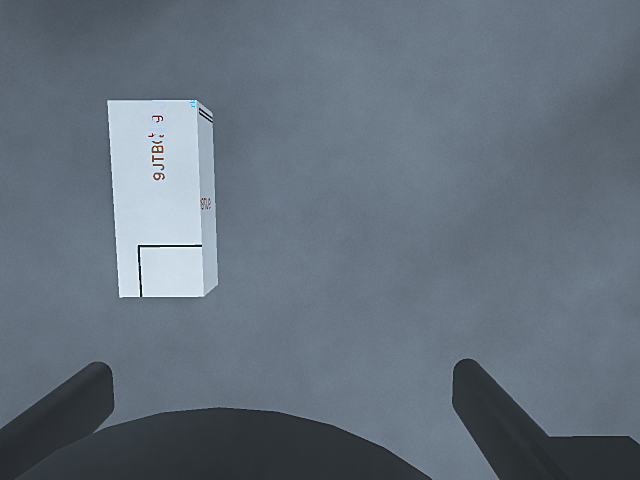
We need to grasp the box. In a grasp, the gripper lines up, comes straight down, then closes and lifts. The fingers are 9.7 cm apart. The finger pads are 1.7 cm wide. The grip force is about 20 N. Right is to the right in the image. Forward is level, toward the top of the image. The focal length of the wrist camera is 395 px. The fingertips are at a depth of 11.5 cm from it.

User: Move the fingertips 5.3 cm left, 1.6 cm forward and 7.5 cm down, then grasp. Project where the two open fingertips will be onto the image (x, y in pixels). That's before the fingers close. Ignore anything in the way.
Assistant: (82, 280) and (286, 278)

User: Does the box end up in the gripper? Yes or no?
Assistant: Yes
